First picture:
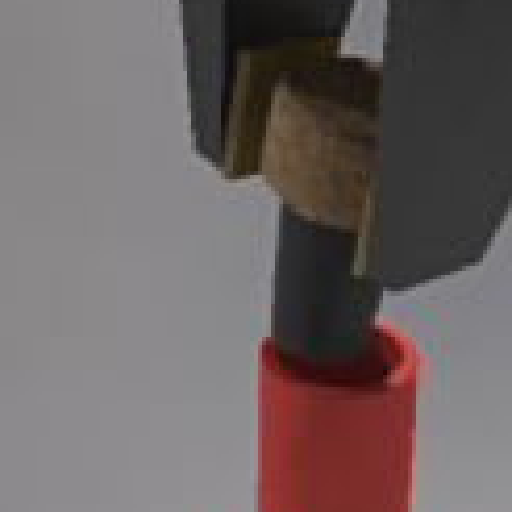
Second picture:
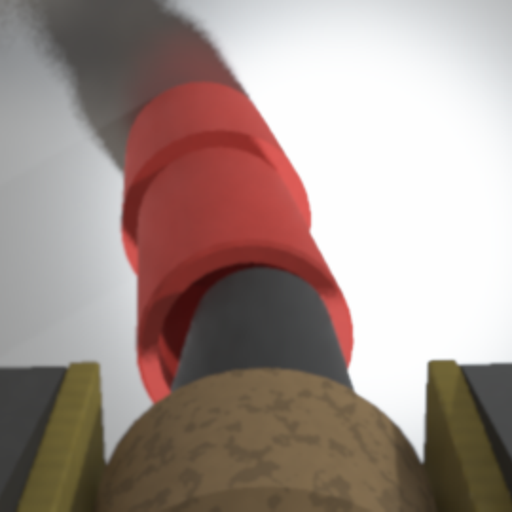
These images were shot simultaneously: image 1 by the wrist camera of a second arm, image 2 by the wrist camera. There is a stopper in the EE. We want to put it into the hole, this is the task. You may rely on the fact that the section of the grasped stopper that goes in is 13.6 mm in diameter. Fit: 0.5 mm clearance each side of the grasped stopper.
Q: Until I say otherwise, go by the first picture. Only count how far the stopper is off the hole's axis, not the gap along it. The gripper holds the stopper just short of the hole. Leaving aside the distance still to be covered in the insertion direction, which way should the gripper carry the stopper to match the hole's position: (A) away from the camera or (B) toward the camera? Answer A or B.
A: A
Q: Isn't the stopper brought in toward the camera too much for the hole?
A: Yes
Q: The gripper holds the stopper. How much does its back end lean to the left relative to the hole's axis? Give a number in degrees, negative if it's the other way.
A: -8
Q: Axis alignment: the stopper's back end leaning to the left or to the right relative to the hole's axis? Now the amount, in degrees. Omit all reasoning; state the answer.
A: 8° right
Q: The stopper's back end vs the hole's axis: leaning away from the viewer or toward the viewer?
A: Toward
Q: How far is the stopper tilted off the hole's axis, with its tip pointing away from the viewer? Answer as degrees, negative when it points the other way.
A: 2
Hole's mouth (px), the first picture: (339, 352)
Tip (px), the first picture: (318, 334)
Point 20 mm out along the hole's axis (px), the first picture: (346, 197)
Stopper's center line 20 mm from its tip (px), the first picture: (349, 182)
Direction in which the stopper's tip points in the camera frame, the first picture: [-0.26, 0.79, 0.55]
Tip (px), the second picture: (262, 333)
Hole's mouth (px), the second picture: (247, 347)
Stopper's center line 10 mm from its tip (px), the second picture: (263, 410)
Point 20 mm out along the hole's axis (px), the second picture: (284, 500)
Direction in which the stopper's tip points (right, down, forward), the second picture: [0.01, -0.22, 0.97]
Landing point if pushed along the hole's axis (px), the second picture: (257, 316)
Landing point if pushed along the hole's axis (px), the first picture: (317, 357)
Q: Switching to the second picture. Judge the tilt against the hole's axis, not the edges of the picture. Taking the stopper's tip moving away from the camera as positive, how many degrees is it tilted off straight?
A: -3°
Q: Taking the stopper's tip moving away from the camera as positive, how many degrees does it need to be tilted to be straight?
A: 3°
